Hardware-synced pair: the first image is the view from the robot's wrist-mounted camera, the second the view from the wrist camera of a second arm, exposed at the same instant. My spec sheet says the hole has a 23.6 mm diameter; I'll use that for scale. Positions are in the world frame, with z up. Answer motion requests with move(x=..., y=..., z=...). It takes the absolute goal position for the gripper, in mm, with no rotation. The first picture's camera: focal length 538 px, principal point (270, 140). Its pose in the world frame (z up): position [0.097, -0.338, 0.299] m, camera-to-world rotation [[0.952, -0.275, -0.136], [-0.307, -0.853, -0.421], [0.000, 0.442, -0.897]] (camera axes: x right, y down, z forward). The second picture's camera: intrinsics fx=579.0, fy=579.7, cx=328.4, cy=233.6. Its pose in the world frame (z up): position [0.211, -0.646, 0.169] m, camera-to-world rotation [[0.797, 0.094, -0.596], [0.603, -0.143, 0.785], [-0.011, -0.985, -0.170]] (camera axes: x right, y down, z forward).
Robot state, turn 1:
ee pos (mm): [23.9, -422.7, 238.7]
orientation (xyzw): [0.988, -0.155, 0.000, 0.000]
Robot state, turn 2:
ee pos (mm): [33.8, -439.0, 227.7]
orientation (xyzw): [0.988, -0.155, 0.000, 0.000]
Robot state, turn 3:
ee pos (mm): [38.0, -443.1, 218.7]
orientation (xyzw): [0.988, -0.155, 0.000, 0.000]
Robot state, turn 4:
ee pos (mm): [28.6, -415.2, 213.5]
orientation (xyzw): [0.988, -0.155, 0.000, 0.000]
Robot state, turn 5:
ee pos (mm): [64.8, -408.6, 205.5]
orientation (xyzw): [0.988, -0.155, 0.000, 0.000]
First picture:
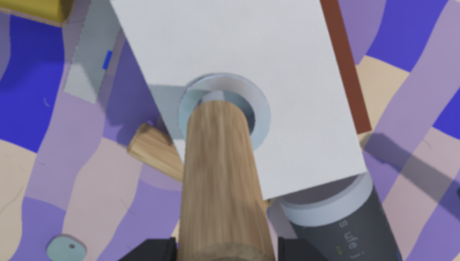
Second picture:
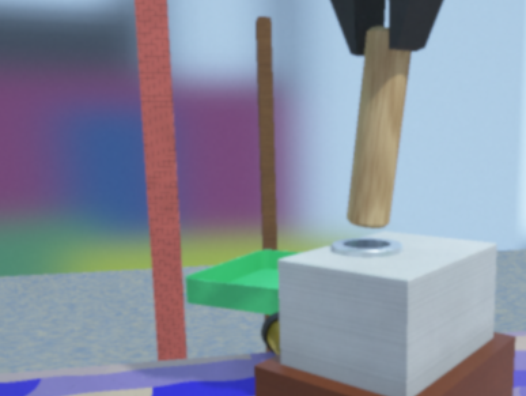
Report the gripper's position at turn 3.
[38.0, -443.1, 218.7]
